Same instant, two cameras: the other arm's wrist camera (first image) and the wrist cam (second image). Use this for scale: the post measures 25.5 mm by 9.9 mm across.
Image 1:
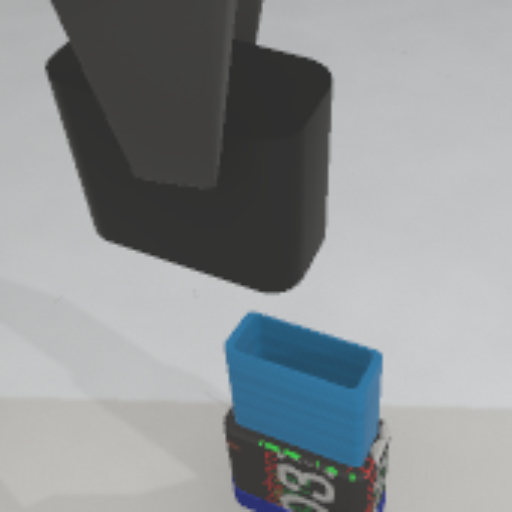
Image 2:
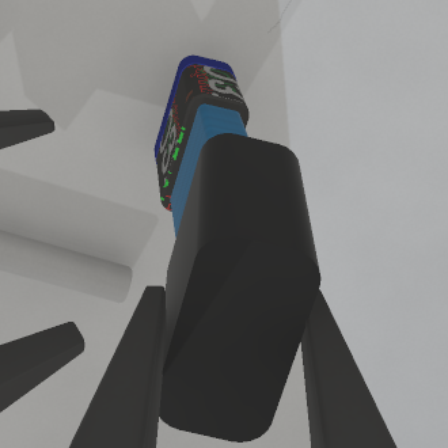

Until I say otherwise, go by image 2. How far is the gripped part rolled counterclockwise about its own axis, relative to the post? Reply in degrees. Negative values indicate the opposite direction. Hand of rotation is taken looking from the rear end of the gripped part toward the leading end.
+2

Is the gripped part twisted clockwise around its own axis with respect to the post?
no

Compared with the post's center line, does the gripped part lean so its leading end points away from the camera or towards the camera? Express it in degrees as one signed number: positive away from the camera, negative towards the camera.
-2

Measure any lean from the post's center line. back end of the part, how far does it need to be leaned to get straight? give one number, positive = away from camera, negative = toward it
-2°

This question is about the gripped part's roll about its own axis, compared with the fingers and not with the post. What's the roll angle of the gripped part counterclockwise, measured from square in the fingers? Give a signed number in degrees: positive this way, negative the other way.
-15

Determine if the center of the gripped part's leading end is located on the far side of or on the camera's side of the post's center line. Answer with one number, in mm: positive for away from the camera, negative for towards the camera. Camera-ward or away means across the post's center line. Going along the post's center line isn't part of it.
-12.3

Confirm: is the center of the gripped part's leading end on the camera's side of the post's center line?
yes

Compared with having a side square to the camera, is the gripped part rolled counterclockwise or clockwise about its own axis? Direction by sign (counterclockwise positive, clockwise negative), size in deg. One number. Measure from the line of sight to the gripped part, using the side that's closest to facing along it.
-16

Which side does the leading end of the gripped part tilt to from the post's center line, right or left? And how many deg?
8 degrees right
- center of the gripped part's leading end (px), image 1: (210, 227)
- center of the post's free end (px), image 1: (302, 350)
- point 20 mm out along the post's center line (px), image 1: (298, 258)
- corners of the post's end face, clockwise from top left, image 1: (249, 309), (385, 352), (363, 396), (220, 348)
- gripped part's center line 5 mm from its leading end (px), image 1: (206, 202)
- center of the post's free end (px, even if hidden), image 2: (216, 206)
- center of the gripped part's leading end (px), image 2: (231, 221)
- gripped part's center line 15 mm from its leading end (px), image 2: (233, 285)
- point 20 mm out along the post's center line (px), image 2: (231, 268)
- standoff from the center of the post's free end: 25.2 mm
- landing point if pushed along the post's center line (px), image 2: (212, 149)
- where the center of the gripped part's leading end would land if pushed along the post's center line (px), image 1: (227, 347)

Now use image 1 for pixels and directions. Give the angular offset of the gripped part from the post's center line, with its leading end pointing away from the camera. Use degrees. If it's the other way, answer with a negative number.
+8

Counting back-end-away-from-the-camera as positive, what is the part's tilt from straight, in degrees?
-8 degrees
